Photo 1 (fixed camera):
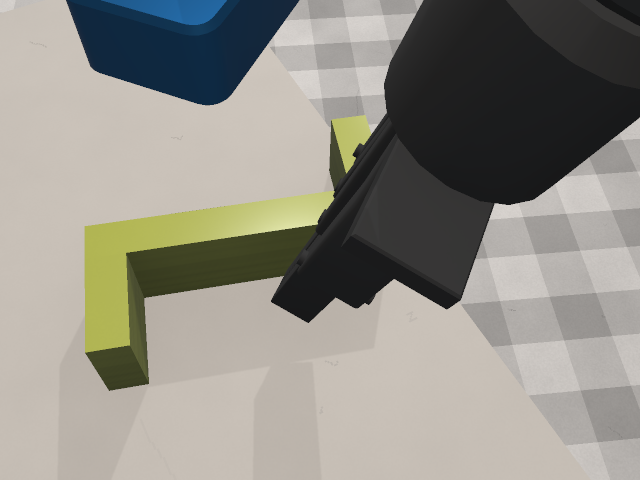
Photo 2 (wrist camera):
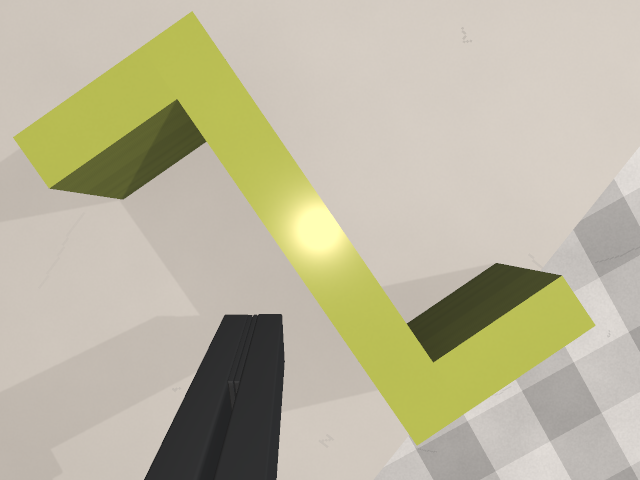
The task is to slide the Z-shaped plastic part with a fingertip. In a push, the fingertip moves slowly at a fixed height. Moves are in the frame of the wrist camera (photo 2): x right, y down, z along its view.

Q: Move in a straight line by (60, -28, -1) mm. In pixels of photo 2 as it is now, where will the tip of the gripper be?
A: (475, 236)

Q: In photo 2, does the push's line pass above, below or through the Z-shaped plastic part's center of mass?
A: Below it

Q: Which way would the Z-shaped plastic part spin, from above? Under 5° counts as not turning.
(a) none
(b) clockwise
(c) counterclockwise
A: c
